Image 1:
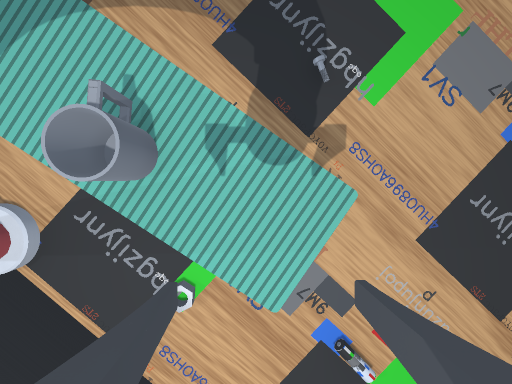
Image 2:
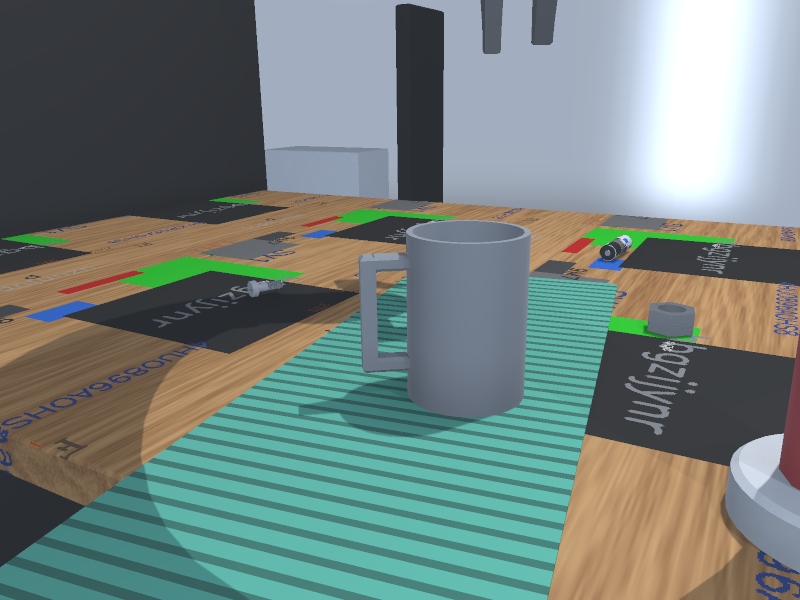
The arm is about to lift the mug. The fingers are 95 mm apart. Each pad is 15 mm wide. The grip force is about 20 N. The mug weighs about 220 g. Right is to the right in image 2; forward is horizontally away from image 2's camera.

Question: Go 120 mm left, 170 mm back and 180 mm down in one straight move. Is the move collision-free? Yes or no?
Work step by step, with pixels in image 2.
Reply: Path of the gripper's tip: (514, 49) to (357, 339)
Height above the table: 210 mm to 30 mm
After 168 mm, a finger hits the mug at (459, 221).
Answer: No
